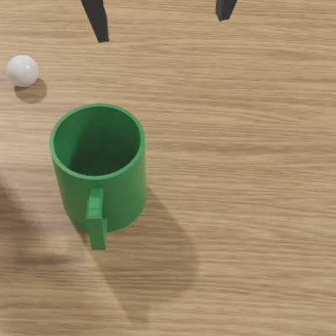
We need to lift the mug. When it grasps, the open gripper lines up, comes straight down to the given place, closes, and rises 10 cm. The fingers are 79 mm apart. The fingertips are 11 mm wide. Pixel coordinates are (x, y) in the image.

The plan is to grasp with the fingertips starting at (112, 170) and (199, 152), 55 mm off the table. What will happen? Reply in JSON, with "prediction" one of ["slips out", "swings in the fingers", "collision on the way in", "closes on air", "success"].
{"prediction": "success"}
